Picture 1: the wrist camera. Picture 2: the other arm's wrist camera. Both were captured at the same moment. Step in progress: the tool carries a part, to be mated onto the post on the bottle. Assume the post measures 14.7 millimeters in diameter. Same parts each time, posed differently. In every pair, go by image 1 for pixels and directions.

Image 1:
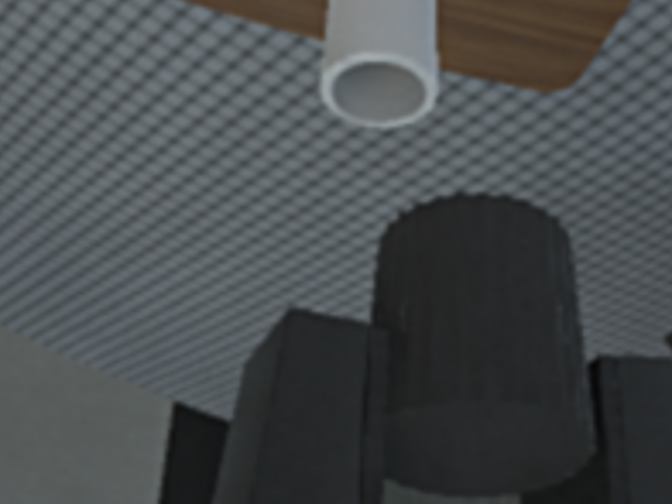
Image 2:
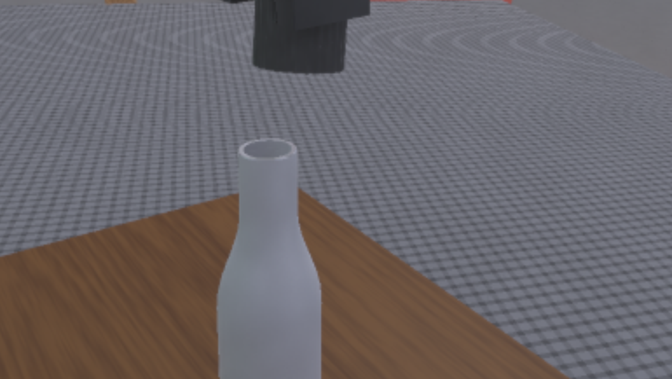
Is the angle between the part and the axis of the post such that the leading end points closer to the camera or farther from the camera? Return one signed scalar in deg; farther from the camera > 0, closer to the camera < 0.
8
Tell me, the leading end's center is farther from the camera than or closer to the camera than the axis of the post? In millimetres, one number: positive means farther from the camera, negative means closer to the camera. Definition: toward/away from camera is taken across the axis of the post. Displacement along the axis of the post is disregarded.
1.0
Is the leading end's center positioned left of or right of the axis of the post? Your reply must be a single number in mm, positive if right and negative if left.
11.0

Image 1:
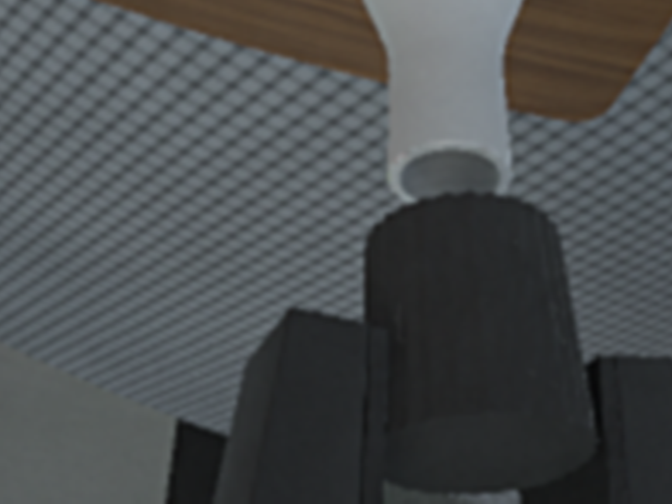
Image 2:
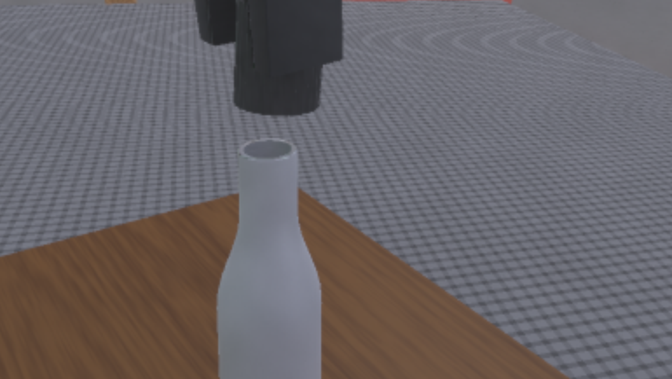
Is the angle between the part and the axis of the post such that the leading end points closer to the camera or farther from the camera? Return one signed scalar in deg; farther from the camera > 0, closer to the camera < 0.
4
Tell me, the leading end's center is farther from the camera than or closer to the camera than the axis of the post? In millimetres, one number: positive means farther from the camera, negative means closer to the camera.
-2.5
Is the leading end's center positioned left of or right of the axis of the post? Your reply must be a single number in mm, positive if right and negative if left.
1.1
